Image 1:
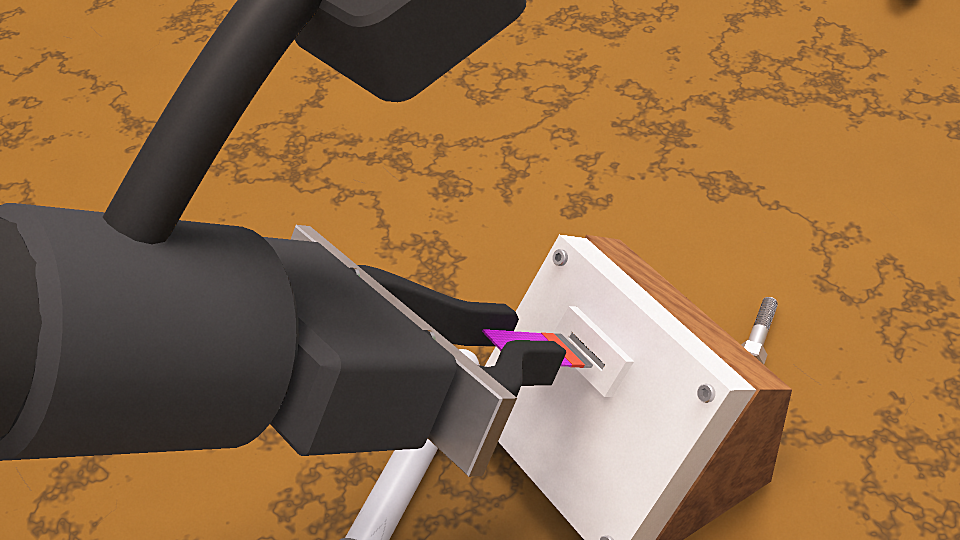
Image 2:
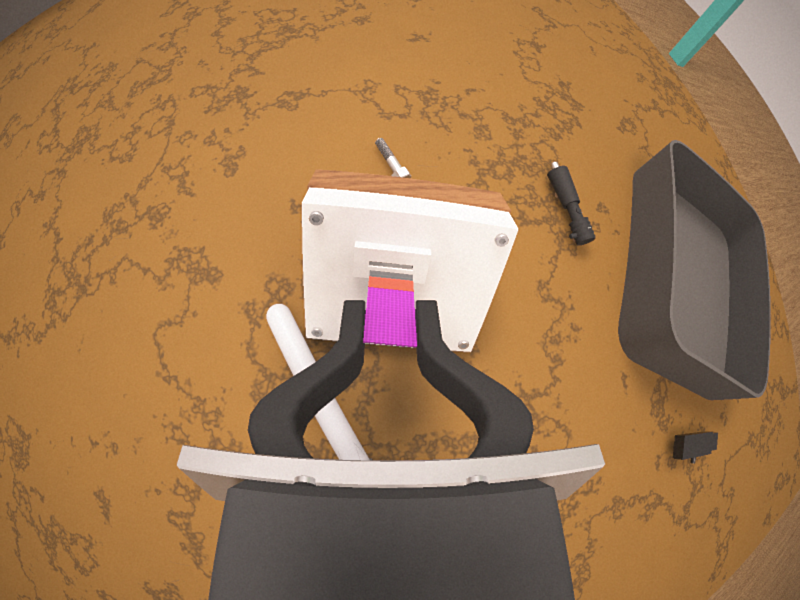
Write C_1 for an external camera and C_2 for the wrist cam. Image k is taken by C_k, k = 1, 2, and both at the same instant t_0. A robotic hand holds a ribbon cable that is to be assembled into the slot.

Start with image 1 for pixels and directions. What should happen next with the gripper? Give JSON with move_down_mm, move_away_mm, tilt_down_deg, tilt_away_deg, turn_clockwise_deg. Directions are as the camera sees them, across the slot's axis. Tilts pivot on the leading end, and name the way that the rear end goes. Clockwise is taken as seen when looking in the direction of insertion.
{"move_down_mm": -0.1, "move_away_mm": 0.1, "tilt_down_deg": 1, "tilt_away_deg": 0, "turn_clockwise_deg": 0}
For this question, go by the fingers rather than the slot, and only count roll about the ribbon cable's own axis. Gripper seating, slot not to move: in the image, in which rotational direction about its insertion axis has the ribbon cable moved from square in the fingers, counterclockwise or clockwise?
Clockwise
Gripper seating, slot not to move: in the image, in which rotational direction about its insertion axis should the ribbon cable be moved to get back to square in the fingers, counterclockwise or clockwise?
Counterclockwise
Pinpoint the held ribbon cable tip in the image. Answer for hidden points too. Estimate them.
(576, 350)
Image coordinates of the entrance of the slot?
(586, 350)
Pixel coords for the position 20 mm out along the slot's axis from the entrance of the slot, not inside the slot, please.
(544, 349)
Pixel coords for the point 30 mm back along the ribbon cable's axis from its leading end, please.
(511, 347)
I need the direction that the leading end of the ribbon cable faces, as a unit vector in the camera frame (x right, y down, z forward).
[0.69, 0.08, 0.72]
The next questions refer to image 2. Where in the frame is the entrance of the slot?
(391, 265)
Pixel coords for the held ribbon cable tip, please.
(391, 273)
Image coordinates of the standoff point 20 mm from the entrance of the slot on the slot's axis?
(390, 299)
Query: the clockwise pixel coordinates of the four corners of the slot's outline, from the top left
(369, 261), (413, 266), (412, 270), (368, 265)
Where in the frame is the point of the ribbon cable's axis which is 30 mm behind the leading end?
(390, 330)
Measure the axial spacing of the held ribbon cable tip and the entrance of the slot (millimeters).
5.0 mm
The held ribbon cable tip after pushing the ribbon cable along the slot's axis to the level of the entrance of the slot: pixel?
(391, 266)
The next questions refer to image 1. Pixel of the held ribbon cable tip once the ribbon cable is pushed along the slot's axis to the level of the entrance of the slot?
(586, 351)
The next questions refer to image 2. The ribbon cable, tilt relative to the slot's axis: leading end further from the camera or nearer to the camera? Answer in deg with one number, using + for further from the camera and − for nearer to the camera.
0.5
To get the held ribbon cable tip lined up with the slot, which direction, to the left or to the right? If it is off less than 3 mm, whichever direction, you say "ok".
ok
